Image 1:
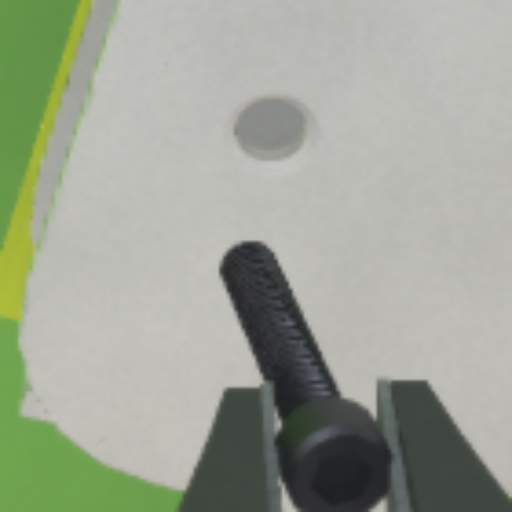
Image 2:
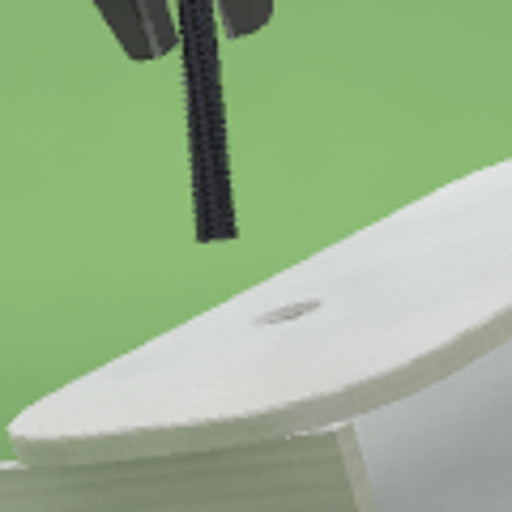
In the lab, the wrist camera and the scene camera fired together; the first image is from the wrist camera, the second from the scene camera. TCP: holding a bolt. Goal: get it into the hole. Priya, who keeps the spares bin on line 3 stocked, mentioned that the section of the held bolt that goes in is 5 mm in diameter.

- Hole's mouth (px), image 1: (271, 135)
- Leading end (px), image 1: (247, 265)
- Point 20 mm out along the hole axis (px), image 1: (286, 262)
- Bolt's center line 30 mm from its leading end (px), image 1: (334, 462)
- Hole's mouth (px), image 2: (285, 313)
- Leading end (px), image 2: (217, 239)
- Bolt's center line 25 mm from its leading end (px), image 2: (193, 8)
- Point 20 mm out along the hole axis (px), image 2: (234, 140)
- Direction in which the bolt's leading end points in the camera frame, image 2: [0.08, 0.99, 0.13]
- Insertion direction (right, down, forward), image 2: [0.25, 0.95, 0.20]
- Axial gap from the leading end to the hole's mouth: 11 mm
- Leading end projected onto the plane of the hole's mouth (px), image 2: (245, 333)
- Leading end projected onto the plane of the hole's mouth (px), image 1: (242, 197)

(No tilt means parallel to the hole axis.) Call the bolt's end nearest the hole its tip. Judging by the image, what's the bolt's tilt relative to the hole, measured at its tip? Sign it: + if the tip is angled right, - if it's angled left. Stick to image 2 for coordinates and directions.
-11°

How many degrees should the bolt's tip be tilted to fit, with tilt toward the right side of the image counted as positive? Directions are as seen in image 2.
11°

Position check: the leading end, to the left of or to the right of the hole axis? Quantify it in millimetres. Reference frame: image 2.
Left, 5 mm

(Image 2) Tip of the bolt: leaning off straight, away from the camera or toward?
Toward

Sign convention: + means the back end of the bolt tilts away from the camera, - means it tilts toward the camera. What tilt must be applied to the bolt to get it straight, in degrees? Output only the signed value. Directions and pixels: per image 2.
-2

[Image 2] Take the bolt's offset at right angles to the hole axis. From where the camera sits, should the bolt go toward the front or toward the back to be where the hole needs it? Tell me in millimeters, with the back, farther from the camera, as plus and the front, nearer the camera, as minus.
+5 mm

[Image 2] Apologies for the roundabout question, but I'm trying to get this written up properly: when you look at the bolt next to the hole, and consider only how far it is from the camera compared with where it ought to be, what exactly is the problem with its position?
It's too close to the camera

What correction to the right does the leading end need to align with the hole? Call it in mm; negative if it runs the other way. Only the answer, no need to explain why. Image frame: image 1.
3

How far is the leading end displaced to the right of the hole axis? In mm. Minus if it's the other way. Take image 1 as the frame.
-3
